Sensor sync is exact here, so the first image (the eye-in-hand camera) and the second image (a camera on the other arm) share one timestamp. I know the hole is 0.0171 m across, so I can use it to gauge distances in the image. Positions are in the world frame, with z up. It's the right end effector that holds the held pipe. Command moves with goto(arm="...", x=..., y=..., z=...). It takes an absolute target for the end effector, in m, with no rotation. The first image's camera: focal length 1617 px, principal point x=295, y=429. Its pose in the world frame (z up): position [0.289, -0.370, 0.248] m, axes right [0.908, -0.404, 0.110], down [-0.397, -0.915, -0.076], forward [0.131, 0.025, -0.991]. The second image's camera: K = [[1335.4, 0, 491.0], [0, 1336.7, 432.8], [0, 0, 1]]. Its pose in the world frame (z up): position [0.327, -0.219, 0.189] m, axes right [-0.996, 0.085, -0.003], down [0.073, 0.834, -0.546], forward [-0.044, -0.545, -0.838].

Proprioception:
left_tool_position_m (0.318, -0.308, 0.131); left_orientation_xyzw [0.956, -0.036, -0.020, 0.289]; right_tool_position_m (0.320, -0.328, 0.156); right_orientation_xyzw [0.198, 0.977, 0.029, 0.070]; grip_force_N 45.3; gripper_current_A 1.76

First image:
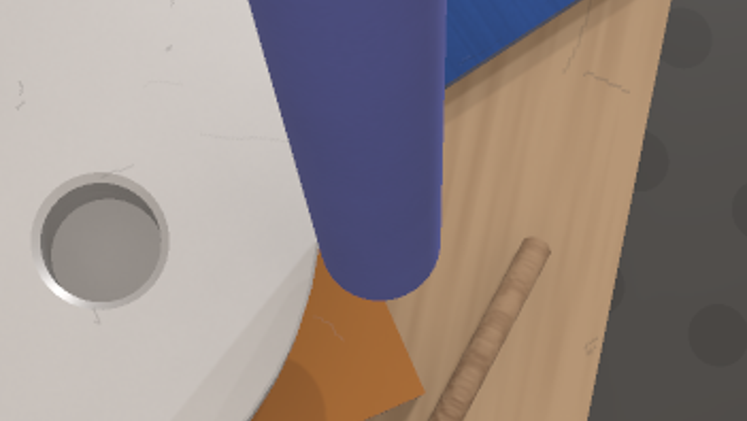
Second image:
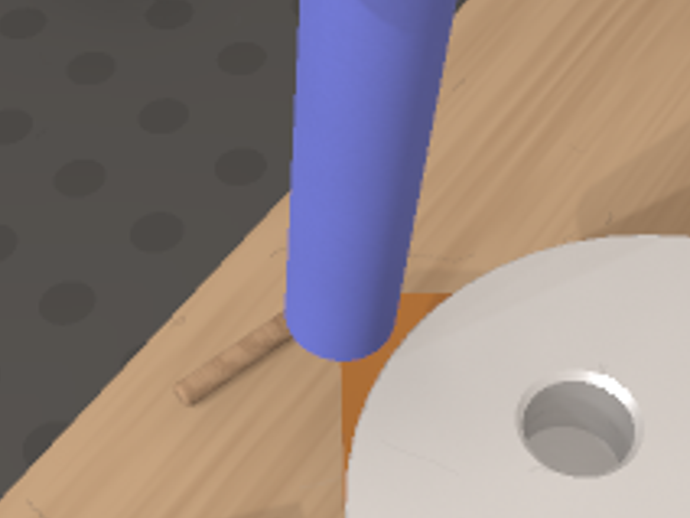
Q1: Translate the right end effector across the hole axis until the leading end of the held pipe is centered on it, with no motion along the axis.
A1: goto(arm="right", x=0.285, y=-0.311, z=0.153)
